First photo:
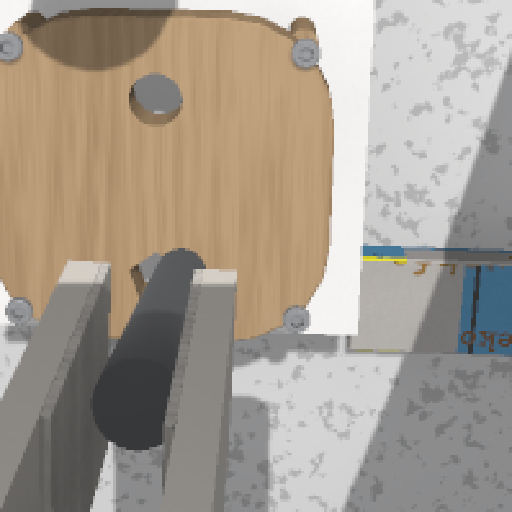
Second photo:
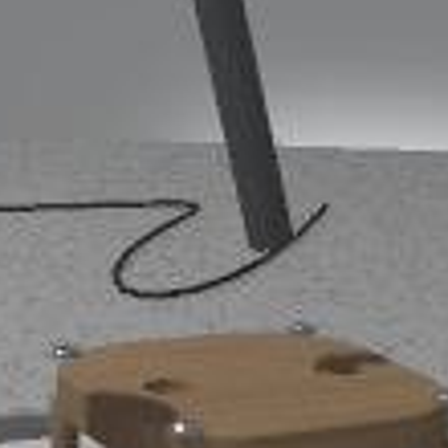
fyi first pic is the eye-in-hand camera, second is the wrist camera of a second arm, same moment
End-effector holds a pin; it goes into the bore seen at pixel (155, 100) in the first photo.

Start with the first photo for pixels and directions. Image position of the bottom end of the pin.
(181, 274)

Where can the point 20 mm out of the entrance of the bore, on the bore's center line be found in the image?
(141, 133)

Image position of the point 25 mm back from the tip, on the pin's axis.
(171, 304)

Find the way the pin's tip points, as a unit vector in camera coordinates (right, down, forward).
[0.01, 0.00, 1.00]

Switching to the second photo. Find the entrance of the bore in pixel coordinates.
(169, 386)

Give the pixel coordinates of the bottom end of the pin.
(271, 243)

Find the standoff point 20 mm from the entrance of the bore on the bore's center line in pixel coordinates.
(171, 270)

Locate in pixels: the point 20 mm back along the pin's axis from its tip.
(247, 132)

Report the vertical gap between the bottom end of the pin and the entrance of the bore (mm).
22.0

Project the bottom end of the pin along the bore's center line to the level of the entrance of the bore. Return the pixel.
(267, 365)

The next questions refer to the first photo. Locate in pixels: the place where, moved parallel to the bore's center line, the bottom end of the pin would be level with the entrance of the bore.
(191, 222)

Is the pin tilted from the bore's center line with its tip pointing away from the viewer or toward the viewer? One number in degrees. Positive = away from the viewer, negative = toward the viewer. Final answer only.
15

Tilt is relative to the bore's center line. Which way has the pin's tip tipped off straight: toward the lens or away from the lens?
Away from the lens, by 15°.

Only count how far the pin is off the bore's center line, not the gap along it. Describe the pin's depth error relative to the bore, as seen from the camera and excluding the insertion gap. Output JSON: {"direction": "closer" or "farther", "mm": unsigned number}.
{"direction": "farther", "mm": 19.9}

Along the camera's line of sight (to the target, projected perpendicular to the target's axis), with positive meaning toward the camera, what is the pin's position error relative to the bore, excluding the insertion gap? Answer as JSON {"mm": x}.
{"mm": -19.9}

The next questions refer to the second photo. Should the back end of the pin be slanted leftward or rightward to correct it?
It should be slanted rightward.

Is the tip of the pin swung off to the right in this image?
Yes.
